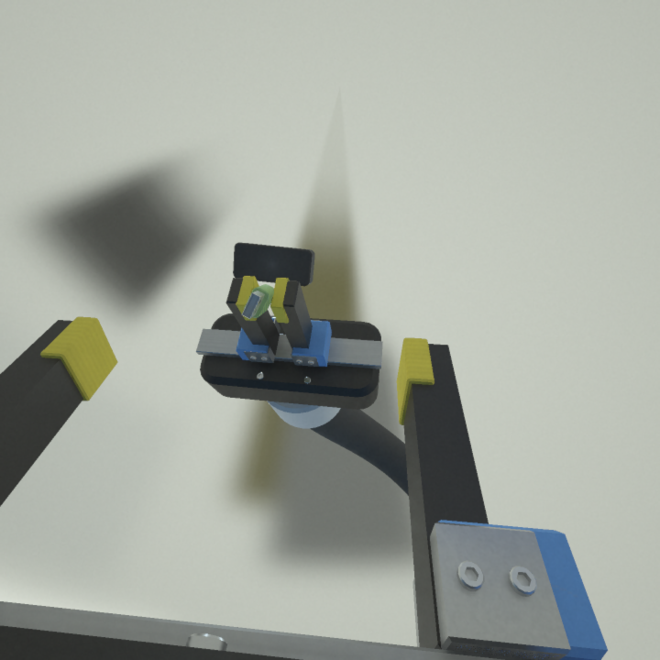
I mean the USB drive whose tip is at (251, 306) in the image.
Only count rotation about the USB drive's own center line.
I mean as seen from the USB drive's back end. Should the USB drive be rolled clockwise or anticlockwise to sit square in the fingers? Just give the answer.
clockwise

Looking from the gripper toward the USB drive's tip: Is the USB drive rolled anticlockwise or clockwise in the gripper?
anticlockwise

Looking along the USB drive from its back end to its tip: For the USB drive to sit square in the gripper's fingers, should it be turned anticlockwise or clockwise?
clockwise
